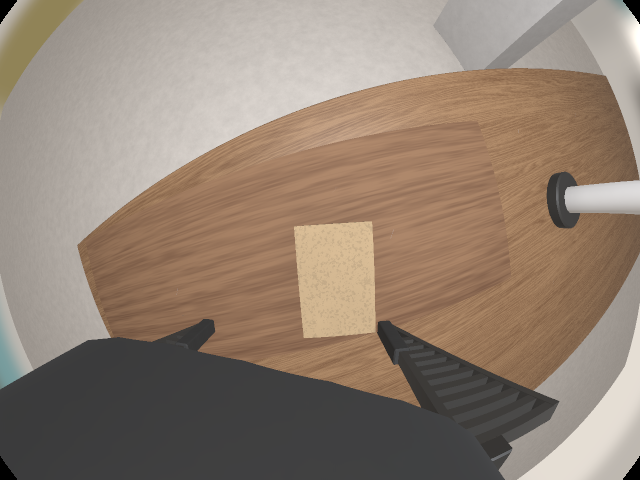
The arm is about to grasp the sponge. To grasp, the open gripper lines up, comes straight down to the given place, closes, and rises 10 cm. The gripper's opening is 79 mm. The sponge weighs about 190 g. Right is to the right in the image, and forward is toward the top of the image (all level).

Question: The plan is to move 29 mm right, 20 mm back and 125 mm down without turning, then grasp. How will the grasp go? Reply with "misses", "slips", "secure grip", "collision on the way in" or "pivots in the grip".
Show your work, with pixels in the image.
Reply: Open fingertips: (296, 294) and (375, 292)
Their height above the table: 18 mm
Way in: clear.
The fingers overlap it by 12 mm from their tips.
Width at the pads: 70 mm
Once gripped, the pads press on it head-on.
Weight: about 190 g
Center of mass: (335, 279), 15 mm horizontally from the middle of where it's gripped
The pads can hold that.
Answer: secure grip
